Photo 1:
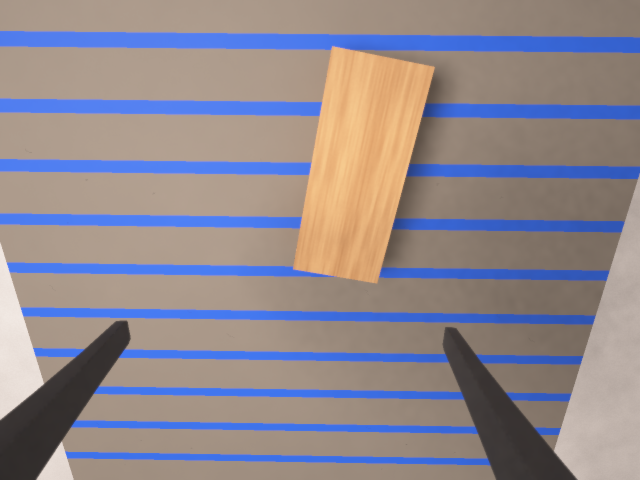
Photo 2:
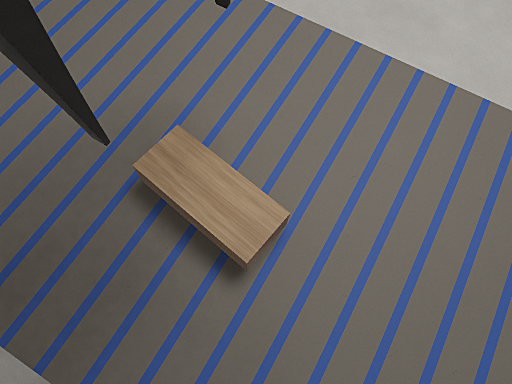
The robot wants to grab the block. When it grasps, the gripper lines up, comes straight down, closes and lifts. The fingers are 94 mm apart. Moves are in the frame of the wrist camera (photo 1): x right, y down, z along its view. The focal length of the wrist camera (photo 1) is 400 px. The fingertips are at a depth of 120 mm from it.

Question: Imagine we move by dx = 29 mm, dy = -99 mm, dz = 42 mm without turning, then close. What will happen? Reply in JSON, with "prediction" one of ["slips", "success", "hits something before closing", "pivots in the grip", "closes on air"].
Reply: {"prediction": "success"}

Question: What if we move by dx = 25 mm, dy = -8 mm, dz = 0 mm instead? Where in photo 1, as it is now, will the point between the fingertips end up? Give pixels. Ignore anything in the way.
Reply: (369, 305)

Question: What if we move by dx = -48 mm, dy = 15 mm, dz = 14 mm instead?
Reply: (145, 366)

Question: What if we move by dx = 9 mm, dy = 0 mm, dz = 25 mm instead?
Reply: (317, 316)

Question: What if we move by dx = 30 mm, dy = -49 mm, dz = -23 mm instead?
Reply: (403, 151)
